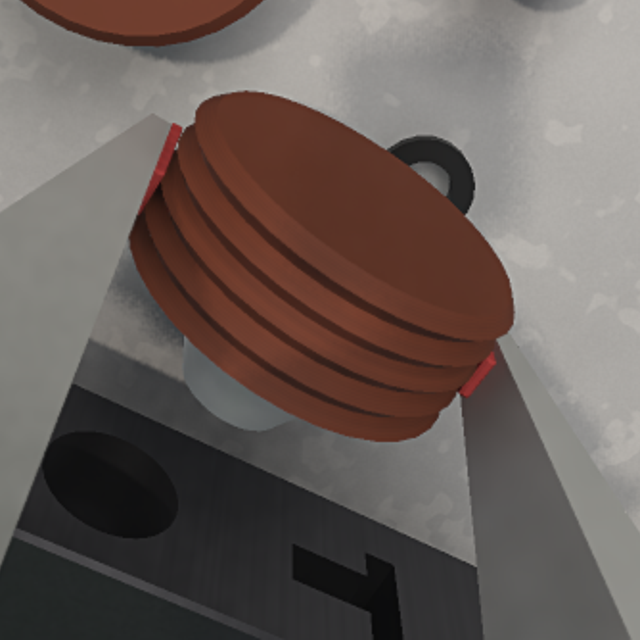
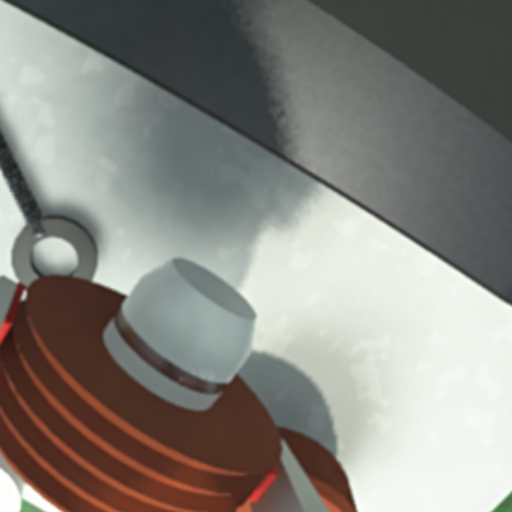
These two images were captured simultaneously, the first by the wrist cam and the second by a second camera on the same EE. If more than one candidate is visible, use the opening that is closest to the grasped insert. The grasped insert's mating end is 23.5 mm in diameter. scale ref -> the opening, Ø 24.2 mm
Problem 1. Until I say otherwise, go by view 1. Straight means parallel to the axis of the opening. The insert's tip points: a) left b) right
a
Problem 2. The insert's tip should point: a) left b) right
b
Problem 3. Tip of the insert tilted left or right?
Left
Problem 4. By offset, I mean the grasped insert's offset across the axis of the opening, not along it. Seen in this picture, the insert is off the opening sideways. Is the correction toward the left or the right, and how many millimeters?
Toward the left, 8.8 mm
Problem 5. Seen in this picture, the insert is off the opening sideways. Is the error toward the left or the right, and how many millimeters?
Toward the right, 8.8 mm
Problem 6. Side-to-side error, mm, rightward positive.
8.8 mm
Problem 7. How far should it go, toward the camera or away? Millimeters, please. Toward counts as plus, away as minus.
-2.3 mm
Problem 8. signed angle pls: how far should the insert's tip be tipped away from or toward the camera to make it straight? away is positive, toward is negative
-3°
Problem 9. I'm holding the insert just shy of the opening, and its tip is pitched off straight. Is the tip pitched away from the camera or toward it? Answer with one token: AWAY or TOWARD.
AWAY
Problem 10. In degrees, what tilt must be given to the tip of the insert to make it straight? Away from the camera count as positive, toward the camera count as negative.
-3°
